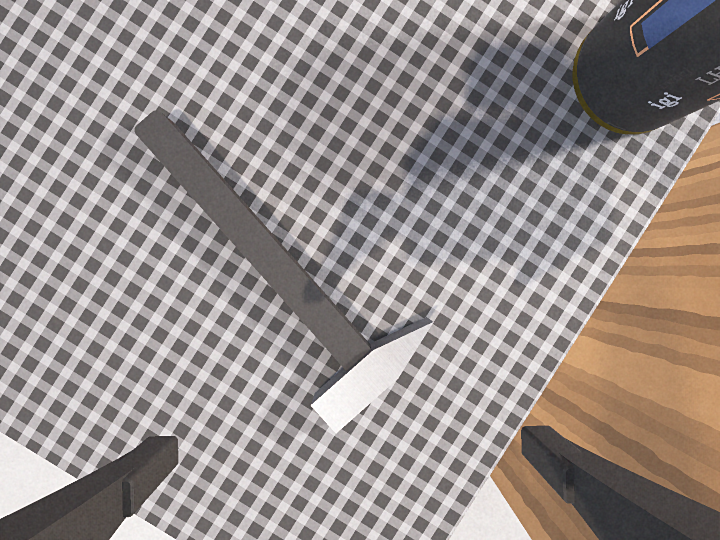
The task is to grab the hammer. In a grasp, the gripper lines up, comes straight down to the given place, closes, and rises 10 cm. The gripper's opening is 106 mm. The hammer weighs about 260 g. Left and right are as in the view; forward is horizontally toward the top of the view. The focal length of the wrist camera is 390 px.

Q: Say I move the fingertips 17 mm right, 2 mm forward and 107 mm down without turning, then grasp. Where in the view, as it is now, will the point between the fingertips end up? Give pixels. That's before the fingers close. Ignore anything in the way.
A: (381, 358)

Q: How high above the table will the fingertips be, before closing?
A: 12 mm

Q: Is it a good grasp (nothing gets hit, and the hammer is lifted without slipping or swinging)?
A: Yes
